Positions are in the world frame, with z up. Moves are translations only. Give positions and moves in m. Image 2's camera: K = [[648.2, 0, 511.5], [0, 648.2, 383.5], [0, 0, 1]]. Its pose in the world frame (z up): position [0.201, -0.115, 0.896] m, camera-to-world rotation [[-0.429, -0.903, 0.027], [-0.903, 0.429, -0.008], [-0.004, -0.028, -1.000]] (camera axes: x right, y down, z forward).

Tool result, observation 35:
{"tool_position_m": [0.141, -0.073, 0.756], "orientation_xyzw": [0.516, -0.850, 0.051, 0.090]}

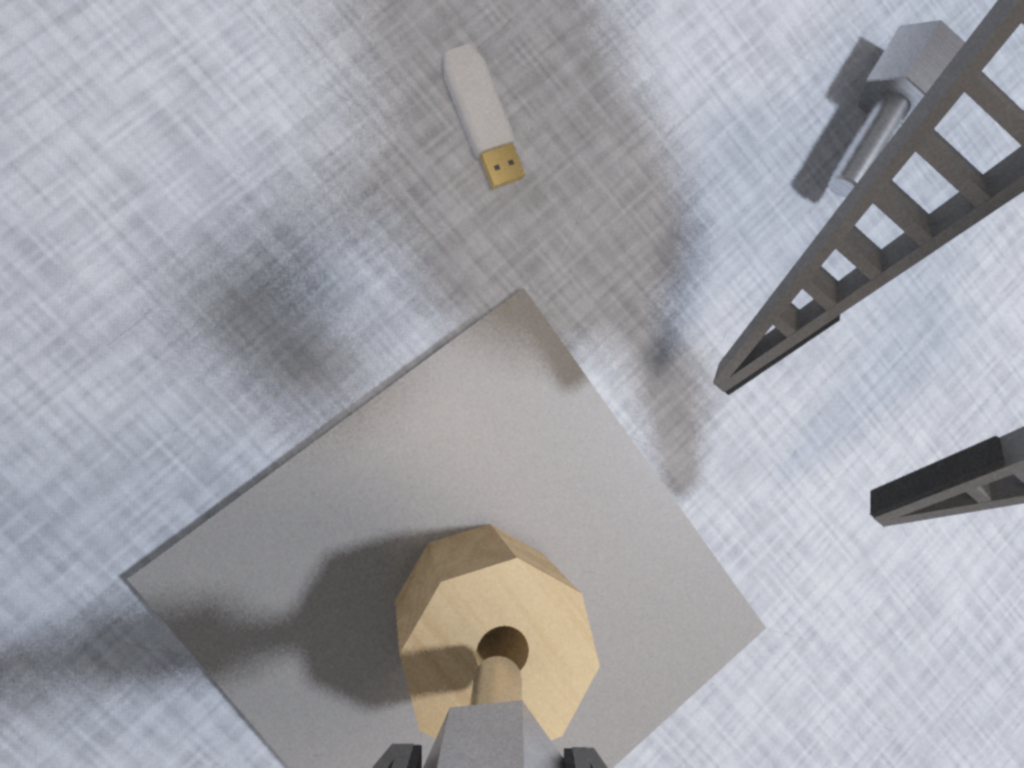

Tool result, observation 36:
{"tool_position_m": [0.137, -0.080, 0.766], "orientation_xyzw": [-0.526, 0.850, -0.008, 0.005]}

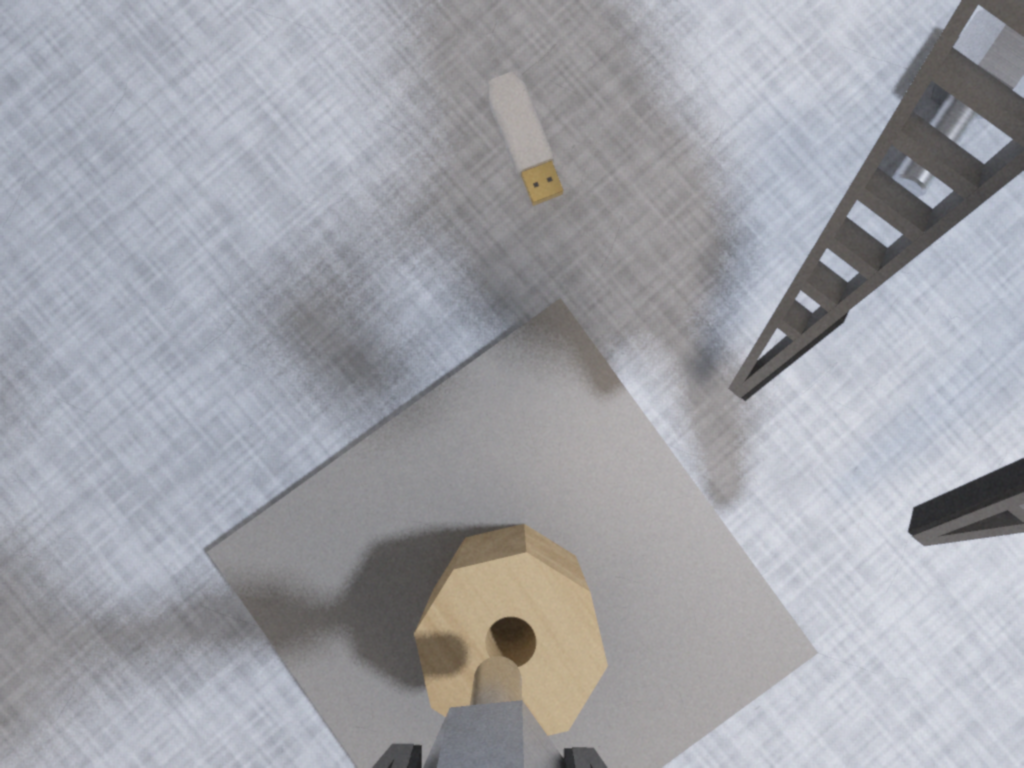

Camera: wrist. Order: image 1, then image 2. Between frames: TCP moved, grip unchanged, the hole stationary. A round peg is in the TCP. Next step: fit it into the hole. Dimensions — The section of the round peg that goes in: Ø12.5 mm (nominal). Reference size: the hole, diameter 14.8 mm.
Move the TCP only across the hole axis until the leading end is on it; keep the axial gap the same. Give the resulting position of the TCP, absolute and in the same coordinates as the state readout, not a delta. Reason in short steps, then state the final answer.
Now at [0.137, -0.080, 0.766]
Move by [0.001, -0.004, 0.000]
x: 0.137 + 0.001 = 0.138
y: -0.080 - 0.004 = -0.084
z: 0.766 + 0.000 = 0.766
So: [0.138, -0.084, 0.766]
